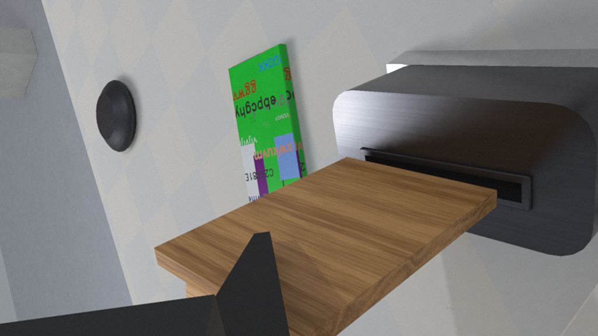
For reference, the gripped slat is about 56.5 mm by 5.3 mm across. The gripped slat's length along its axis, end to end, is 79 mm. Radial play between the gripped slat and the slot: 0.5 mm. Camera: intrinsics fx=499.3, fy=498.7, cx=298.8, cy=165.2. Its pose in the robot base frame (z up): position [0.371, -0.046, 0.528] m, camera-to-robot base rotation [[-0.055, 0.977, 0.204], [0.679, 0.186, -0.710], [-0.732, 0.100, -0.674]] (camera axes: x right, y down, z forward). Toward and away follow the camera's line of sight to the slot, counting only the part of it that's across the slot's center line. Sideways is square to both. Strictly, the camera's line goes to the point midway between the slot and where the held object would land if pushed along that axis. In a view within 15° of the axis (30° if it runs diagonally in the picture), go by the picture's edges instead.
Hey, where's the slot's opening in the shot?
(433, 176)

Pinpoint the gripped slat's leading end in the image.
(413, 178)

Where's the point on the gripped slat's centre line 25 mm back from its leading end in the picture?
(366, 206)

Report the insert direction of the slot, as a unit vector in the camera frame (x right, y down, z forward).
[0.71, -0.37, 0.60]

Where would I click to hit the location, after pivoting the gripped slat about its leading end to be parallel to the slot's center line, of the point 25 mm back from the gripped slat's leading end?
(365, 210)

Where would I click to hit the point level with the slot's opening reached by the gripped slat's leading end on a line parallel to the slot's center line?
(420, 173)

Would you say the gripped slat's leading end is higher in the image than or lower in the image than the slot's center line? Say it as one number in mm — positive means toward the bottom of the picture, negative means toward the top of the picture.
-3

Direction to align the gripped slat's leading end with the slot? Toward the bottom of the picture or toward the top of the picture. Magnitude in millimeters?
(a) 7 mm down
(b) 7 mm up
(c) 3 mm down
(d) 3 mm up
c

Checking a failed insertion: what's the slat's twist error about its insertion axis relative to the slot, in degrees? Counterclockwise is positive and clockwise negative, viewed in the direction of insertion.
-2°

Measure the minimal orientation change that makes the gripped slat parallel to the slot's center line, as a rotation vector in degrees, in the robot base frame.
[1, 3, 0]

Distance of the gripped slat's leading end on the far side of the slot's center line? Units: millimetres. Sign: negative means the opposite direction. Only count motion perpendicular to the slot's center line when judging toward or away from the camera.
4

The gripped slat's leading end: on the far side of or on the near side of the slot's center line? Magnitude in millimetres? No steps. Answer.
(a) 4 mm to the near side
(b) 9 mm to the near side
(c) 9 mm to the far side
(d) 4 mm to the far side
d

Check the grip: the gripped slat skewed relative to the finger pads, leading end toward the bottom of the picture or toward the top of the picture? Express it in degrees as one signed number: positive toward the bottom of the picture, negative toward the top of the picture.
4

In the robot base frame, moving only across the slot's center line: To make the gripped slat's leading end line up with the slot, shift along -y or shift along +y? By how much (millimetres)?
5 mm +y

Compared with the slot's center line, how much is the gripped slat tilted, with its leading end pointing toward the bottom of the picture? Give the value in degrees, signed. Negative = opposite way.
2

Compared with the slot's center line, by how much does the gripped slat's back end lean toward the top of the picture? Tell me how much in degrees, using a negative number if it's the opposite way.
2

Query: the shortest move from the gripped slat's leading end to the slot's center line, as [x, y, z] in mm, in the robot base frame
[-0.2, 5.0, 0.0]

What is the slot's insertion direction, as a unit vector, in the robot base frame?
[-0.28, -0.01, -0.96]

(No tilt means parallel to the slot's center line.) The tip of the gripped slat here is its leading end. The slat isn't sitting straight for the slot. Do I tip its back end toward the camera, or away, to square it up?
Away

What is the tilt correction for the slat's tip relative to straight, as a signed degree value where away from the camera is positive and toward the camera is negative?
-3°
